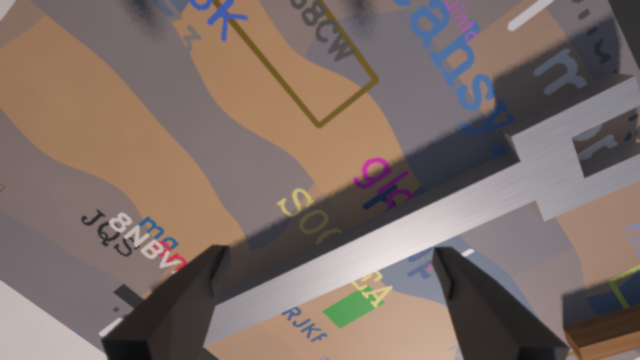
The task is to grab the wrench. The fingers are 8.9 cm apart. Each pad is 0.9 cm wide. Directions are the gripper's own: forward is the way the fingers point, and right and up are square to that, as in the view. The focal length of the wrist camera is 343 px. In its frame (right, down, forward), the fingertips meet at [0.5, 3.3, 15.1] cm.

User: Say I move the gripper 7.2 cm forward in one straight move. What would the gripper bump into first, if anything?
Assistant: The wrench

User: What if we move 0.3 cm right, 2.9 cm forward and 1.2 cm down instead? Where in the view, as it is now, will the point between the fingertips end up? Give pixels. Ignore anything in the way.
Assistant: [336, 240]

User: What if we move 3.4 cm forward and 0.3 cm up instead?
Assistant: [330, 211]
